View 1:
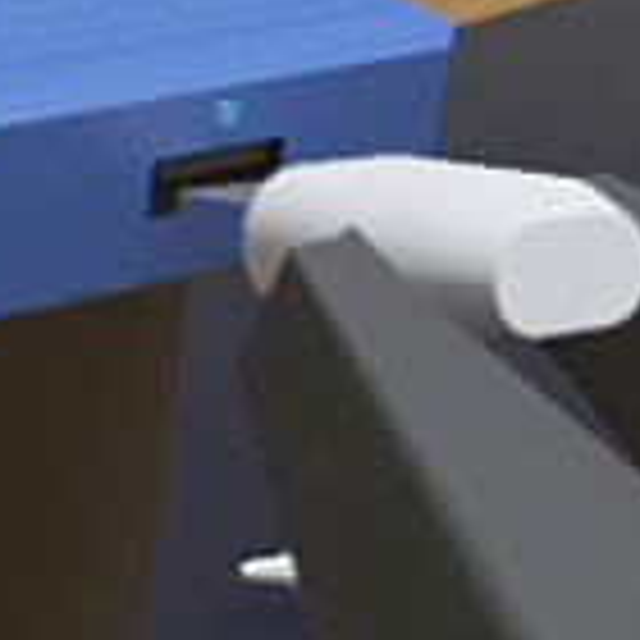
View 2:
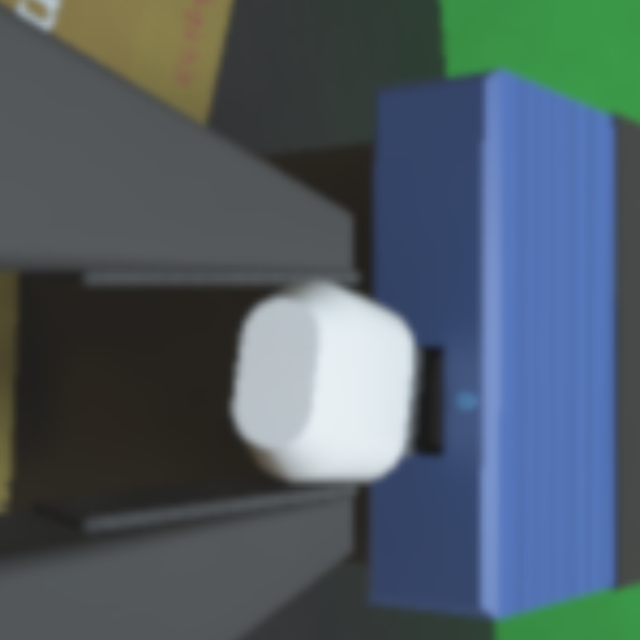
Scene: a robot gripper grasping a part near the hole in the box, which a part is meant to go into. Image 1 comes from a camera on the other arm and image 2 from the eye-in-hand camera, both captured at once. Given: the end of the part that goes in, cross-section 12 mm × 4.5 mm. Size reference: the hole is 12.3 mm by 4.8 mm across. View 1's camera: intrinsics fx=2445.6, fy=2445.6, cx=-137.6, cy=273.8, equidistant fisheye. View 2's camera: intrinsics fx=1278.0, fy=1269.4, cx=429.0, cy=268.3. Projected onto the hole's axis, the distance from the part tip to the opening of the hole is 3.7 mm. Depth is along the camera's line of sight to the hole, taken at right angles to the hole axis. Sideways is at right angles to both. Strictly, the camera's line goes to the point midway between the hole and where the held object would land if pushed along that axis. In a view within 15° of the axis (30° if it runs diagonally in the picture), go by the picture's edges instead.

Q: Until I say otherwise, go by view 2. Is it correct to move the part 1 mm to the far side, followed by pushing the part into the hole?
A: Not yet. That move goes the wrong way. Tilt the part's rear end 4 degrees toward the bottom of the picture and 18 degrees to the far side, pivoting on its tip. Turn it 3 degrees counterclockwise, as seen from its rear end. Move the part 1 mm to the near side. Then push it straight in.
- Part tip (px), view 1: [246, 214]
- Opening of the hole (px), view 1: [217, 177]
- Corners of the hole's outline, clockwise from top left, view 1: [153, 160], [285, 135], [277, 193], [146, 221]
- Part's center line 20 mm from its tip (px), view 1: [416, 244]
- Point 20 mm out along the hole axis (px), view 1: [394, 290]
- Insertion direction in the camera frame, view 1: [-0.50, -0.41, 0.77]
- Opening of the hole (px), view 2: [426, 400]
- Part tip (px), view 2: [397, 401]
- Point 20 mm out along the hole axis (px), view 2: [315, 400]
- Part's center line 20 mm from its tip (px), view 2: [338, 387]
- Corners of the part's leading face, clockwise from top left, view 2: [383, 345], [422, 348], [411, 457], [372, 453]
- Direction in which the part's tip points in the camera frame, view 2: [0.26, 0.17, 0.95]
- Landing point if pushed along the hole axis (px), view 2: [416, 401]
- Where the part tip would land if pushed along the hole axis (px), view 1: [215, 194]
